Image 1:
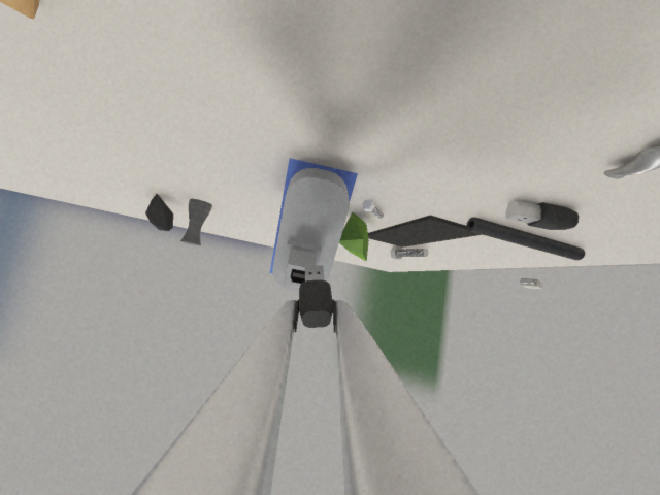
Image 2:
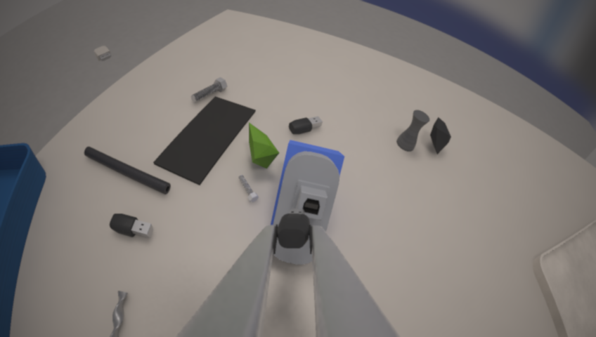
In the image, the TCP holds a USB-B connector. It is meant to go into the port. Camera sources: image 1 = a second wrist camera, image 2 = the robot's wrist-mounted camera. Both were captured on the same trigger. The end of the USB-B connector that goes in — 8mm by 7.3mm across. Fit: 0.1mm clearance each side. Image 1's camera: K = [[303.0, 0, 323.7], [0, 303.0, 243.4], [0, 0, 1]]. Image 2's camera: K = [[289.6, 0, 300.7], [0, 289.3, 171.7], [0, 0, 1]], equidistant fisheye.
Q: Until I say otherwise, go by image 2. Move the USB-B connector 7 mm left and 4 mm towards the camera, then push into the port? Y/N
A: No. That move goes the wrong way. Tilt the USB-B connector's rear end 3° right, pivoting on its tip. Twist it 13° clockwise, as seen from its rear end. Move the USB-B connector 7 mm right and 4 mm towards the camera. Then push it straight in.
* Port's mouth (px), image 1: [299, 276]
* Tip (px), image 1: [314, 272]
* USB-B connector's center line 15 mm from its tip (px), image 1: [315, 294]
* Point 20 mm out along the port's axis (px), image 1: [295, 306]
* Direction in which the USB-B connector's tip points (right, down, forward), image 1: [-0.06, -0.52, 0.85]
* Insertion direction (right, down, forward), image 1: [0.00, -0.50, 0.86]
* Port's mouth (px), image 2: [311, 206]
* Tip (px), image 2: [297, 215]
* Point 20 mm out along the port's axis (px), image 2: [313, 220]
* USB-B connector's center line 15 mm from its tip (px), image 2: [294, 226]
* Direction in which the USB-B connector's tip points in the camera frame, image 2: [0.06, -0.17, 0.98]
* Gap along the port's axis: 2 mm
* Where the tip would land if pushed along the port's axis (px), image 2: [297, 214]
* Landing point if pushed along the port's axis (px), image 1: [314, 269]
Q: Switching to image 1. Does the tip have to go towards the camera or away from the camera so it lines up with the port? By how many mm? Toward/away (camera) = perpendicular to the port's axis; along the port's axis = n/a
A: 5 mm away
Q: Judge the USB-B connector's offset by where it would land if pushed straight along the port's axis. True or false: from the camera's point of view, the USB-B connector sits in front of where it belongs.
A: True
